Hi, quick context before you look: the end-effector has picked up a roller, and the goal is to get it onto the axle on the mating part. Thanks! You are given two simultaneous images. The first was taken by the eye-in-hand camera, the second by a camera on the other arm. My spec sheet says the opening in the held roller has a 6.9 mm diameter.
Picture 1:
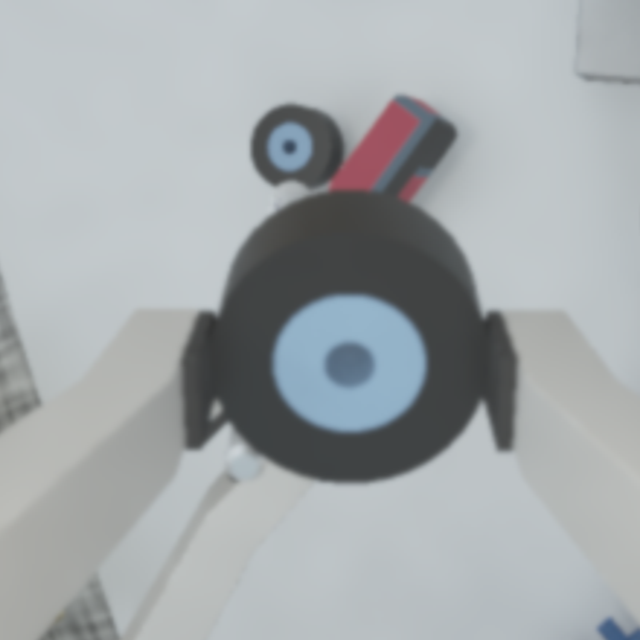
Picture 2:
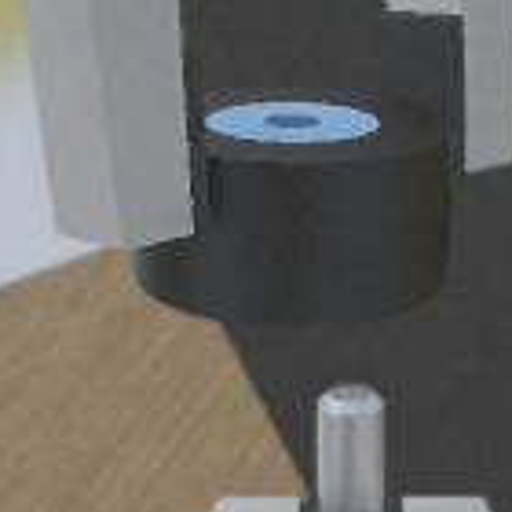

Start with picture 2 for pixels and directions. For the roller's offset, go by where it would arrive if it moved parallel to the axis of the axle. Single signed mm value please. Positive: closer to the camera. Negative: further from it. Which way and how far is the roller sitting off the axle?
-32.0

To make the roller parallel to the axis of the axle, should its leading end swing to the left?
No

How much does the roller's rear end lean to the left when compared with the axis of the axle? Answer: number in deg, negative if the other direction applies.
-2

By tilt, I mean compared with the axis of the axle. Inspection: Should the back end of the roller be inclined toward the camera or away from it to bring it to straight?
The back end should be inclined 2° away from the camera.

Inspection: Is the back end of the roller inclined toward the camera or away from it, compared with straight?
The back end is inclined 2° toward the camera.

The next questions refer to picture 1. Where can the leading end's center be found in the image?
[350, 308]

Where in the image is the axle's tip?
[244, 466]

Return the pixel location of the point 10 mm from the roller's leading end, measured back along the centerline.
[350, 337]

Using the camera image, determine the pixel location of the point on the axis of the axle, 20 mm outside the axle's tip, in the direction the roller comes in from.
[232, 531]

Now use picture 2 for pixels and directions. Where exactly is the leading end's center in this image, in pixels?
[290, 274]

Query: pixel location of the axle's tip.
[350, 393]

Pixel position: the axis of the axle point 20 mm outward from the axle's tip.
[349, 197]

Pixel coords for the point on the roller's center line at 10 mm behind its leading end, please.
[291, 193]

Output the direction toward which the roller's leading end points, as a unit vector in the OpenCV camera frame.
[-0.02, 0.89, 0.45]

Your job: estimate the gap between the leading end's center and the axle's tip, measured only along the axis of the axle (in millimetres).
2.9

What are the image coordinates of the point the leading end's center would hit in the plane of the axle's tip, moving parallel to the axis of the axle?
[290, 297]

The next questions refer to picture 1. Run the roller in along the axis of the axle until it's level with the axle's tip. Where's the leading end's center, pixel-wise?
[350, 301]
